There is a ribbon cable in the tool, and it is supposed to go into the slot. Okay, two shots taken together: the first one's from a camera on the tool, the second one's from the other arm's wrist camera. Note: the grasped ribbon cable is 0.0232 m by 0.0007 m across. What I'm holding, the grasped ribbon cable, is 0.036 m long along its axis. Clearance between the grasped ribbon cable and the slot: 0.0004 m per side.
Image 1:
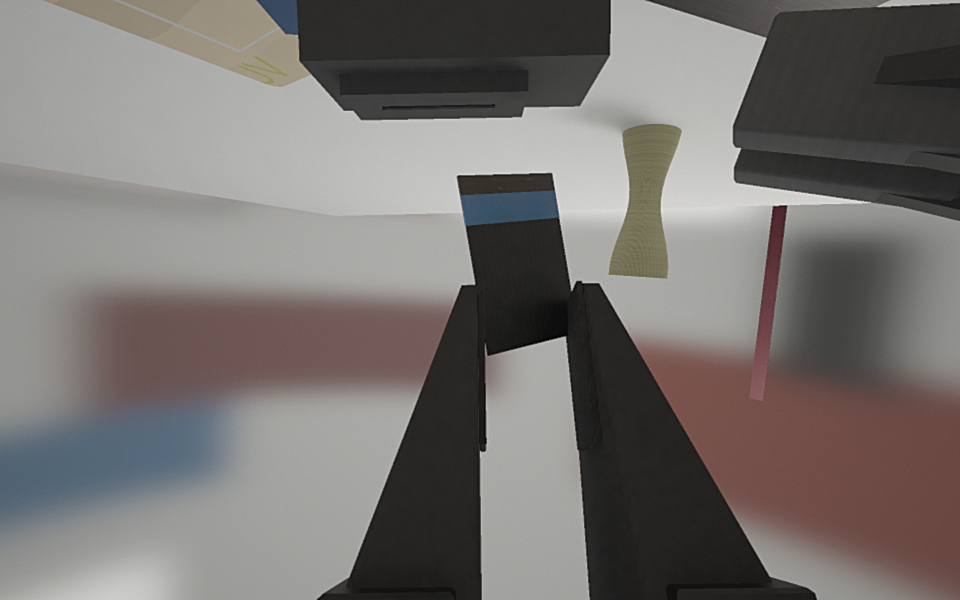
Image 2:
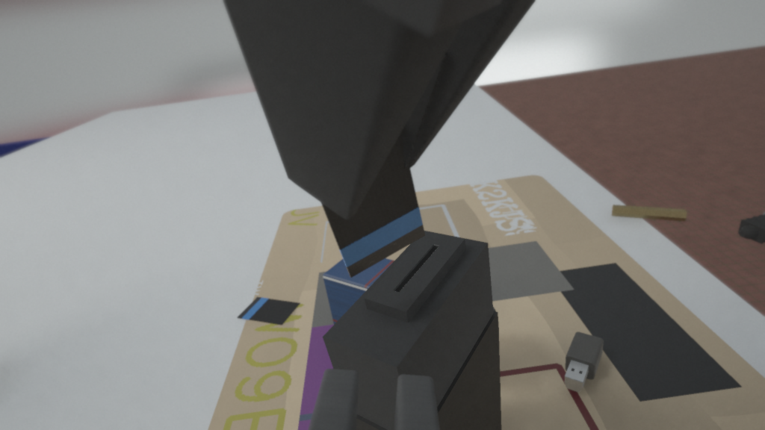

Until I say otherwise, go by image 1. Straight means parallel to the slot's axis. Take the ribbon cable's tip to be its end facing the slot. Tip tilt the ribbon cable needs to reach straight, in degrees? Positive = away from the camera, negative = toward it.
-3°

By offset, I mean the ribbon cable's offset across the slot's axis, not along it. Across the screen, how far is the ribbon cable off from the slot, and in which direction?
14.3 mm to the right

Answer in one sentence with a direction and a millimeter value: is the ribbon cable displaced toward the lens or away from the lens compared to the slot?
It is displaced 2.1 mm toward the lens.

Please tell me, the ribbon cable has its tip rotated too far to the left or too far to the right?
Too far to the left.

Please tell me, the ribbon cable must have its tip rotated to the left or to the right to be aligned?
To the right.
